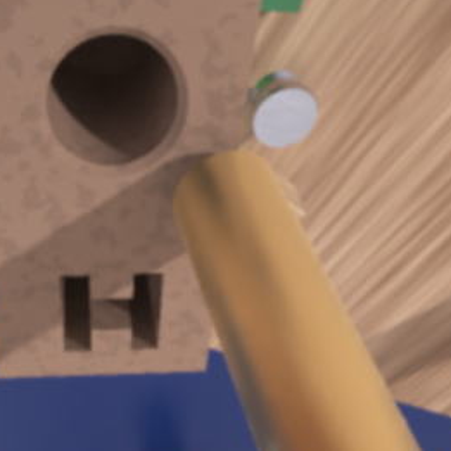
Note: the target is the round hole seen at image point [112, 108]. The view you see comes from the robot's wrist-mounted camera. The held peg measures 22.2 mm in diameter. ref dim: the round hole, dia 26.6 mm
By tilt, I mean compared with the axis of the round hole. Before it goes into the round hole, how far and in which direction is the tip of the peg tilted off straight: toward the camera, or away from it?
9.0° toward the camera

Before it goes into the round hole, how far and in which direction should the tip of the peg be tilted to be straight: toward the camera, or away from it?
9.0° away from the camera

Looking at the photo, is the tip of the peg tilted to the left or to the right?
To the left.

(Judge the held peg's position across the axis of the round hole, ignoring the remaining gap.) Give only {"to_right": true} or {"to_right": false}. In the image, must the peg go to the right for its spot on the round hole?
{"to_right": false}

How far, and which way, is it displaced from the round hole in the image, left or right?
17.5 mm right

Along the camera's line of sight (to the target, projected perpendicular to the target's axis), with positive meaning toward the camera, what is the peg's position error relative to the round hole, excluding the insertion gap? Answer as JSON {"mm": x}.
{"mm": -23.7}

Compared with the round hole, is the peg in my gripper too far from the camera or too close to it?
It's too far from the camera.

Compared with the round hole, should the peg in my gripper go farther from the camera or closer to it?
It should go closer to the camera.
